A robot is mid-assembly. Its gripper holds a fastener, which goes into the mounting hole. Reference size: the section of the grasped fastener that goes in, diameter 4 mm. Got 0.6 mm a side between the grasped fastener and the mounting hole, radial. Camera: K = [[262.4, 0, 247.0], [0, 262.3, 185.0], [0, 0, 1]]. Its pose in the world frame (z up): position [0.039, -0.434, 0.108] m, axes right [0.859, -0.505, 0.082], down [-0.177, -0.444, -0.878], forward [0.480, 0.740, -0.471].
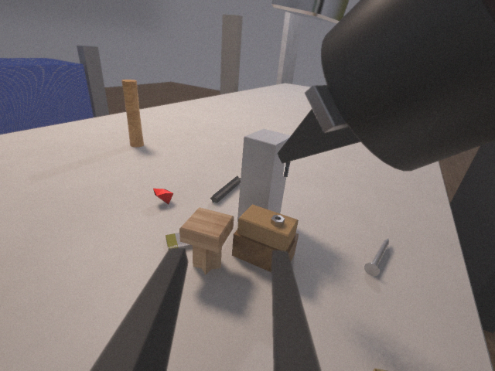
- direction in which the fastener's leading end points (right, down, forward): [-0.09, 0.88, 0.47]
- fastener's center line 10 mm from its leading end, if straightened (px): (287, 164)
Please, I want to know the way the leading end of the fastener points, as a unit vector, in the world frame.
[0.00, 0.00, -1.00]
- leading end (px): (285, 176)
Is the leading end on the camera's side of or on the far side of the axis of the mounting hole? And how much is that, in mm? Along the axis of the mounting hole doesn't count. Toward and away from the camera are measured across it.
1 mm to the far side
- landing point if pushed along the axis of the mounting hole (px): (278, 217)
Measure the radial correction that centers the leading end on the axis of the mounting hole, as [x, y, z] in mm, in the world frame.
[-0.4, -0.3, 0.0]
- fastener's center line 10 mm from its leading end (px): (287, 164)
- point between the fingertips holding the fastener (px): (285, 157)
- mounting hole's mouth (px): (278, 218)
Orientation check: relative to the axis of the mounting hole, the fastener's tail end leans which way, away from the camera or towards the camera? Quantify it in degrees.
Can't tell exactly from this view: probably between 18 degrees towards and 13 degrees away. I'd look again from closer, or from another side.
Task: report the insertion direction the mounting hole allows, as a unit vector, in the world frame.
[0.00, 0.00, -1.00]
